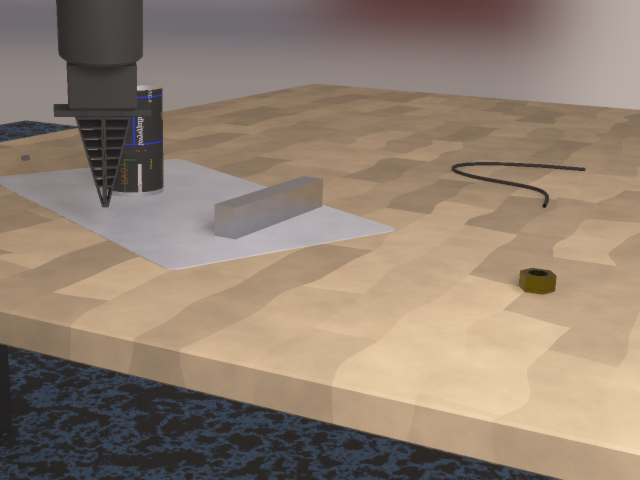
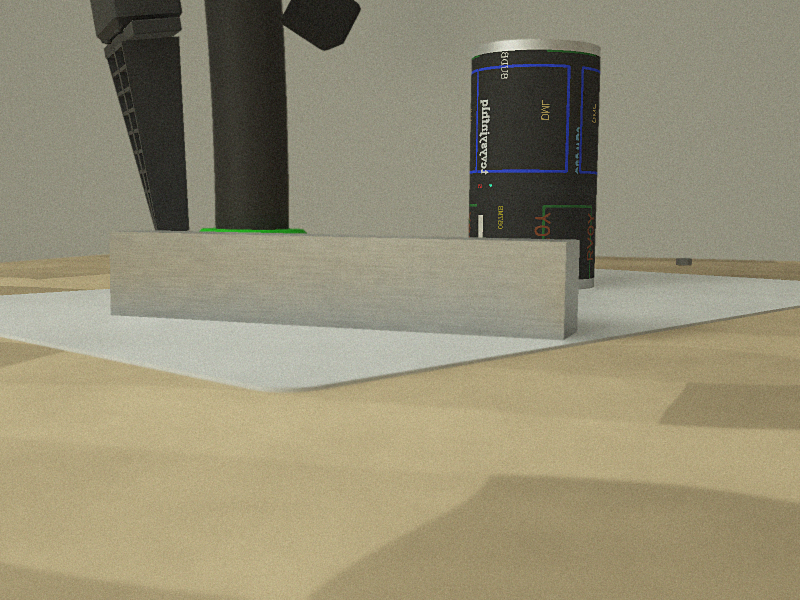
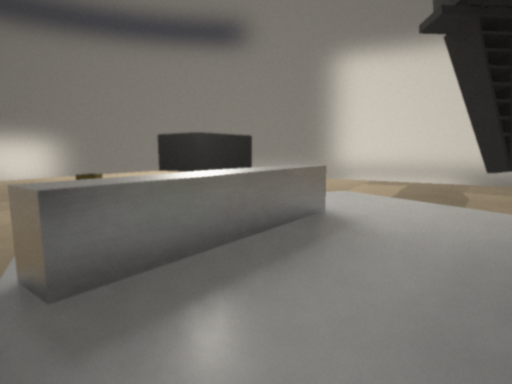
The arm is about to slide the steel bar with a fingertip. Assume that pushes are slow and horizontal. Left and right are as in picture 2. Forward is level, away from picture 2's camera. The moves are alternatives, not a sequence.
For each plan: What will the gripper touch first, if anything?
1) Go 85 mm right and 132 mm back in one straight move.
The steel bar
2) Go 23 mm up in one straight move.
Nothing
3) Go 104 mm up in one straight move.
Nothing
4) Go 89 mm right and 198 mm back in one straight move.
The steel bar
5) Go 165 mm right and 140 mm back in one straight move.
Nothing
